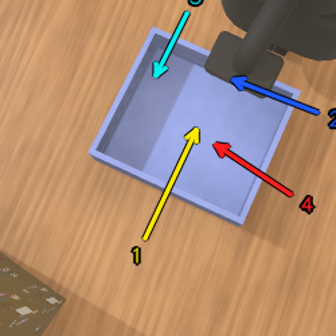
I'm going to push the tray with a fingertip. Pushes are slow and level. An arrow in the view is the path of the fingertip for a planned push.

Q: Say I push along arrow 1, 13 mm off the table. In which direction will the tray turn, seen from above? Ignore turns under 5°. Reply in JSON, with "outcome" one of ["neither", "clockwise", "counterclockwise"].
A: {"outcome": "neither"}
